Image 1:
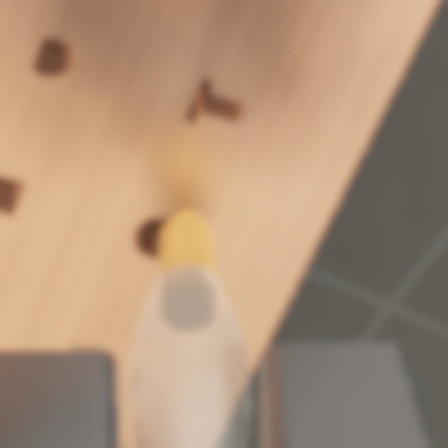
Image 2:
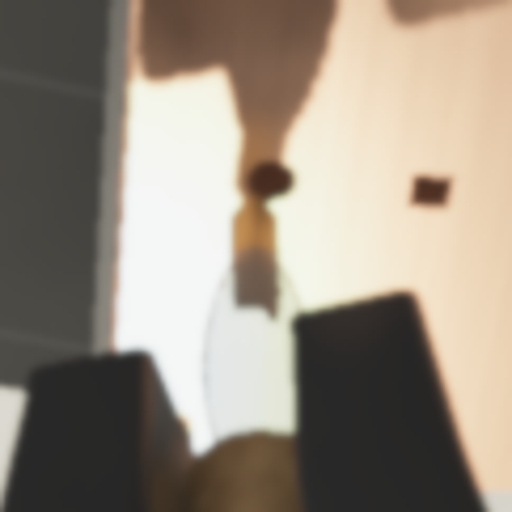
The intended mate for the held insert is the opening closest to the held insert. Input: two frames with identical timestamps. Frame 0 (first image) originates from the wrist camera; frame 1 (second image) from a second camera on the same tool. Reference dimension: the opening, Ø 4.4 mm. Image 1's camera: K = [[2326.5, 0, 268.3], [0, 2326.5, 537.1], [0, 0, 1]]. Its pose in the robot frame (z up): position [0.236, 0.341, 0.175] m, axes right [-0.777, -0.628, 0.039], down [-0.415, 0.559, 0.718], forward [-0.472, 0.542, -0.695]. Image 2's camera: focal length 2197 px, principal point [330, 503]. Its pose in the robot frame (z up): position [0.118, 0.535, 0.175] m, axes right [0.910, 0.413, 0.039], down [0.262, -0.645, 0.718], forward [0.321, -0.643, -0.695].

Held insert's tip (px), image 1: [186, 220]
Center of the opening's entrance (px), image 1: [160, 238]
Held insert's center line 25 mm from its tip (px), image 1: [191, 439]
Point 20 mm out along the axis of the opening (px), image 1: [161, 409]
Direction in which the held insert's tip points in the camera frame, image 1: [-0.04, -0.72, 0.70]
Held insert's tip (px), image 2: [253, 204]
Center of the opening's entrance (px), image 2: [272, 181]
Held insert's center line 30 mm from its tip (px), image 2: [259, 458]
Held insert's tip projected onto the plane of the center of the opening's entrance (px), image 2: [253, 203]
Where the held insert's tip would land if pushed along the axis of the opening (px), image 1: [186, 219]

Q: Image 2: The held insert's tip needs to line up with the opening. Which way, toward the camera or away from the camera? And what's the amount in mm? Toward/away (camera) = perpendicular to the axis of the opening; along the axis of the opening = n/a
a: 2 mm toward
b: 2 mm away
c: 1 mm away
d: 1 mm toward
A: a

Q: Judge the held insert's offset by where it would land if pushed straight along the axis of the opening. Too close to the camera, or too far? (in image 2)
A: Too far.

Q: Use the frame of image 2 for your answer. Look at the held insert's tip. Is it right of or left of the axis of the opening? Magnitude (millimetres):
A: Left, 2 mm

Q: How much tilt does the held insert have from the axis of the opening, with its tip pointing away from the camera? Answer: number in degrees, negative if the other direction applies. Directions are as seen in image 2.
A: 0

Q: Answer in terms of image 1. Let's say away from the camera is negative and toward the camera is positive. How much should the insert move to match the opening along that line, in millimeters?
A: -2 mm
